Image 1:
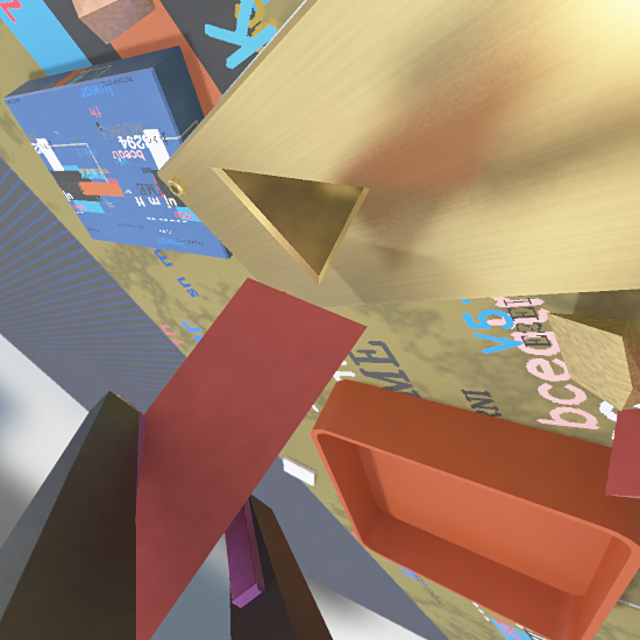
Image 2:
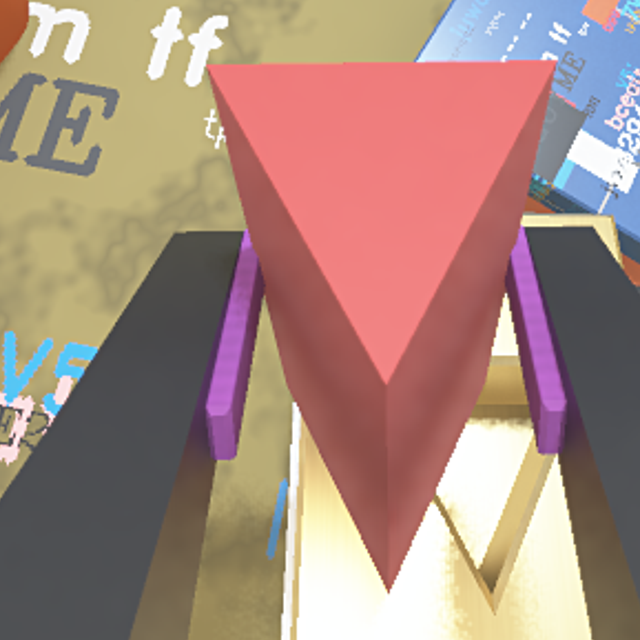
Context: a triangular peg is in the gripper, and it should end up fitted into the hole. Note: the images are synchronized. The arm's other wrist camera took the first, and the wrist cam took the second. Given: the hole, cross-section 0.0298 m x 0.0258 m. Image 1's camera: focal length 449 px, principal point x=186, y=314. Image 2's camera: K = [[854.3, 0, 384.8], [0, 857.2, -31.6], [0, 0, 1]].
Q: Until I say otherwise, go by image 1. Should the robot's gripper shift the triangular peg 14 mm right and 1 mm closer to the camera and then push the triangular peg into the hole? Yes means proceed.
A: No. That move goes the wrong way. Tilt the triangular peg's rear end 6° closer to the camera, pivoting on its tip. Shift the triangular peg 14 mm left and 1 mm closer to the camera. Then slide it straight in.
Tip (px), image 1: x=313, y=320
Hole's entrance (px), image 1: x=293, y=218
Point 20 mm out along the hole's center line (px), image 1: x=226, y=298
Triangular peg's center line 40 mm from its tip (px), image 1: x=173, y=515
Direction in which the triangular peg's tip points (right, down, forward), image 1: [0.60, -0.78, 0.14]
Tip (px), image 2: x=386, y=447
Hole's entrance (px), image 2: x=481, y=433
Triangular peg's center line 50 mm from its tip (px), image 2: x=384, y=247
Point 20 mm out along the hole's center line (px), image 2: x=509, y=396
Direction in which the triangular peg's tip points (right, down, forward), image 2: [0.01, 0.70, 0.72]
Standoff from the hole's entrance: 13 mm
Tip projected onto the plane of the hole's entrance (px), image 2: x=379, y=467
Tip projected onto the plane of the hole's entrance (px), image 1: x=353, y=267
